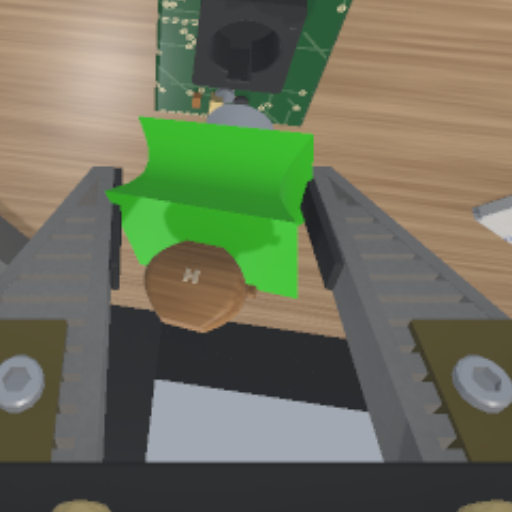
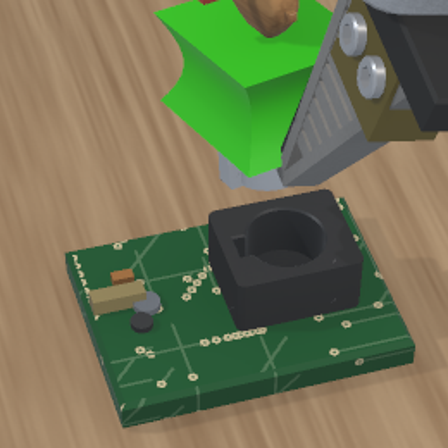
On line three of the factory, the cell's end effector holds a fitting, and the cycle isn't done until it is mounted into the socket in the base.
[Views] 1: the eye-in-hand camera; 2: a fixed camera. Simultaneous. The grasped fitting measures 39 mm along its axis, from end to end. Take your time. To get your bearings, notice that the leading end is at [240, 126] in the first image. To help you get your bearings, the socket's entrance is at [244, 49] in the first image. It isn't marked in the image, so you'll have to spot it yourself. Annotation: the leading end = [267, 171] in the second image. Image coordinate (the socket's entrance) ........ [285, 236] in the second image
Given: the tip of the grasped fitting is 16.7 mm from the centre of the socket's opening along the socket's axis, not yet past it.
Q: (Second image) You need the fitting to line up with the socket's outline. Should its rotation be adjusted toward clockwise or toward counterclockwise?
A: It should be adjusted toward clockwise.
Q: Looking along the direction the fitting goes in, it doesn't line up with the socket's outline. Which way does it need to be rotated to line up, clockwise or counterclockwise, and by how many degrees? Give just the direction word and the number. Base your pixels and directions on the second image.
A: clockwise 13.9
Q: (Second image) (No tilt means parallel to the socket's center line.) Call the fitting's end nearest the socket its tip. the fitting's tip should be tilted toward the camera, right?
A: no
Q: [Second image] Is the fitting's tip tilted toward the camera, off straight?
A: Yes.
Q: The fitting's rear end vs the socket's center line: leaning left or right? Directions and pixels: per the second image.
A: Left
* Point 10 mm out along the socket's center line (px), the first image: [243, 86]
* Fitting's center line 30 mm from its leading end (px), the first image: [198, 269]
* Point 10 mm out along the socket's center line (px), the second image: [287, 194]
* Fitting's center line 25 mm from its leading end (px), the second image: [263, 33]
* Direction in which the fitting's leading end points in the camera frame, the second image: [0.01, 0.69, 0.73]
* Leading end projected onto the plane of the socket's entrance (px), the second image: [265, 242]
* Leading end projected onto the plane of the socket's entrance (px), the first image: [242, 63]
